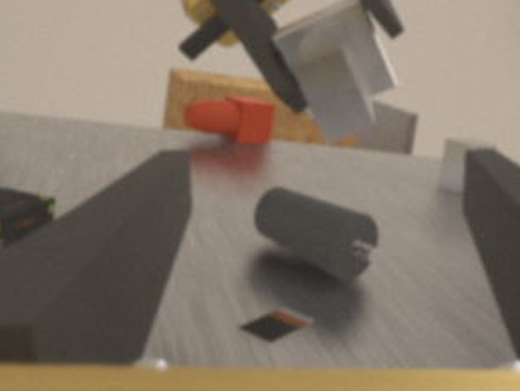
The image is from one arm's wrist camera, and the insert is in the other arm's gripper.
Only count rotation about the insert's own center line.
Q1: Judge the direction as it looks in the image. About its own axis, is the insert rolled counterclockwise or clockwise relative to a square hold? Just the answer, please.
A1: clockwise
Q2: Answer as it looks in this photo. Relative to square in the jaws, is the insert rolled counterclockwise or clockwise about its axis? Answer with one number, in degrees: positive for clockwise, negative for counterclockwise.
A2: 15.4
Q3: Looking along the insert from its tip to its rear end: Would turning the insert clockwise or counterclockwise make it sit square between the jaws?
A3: counterclockwise
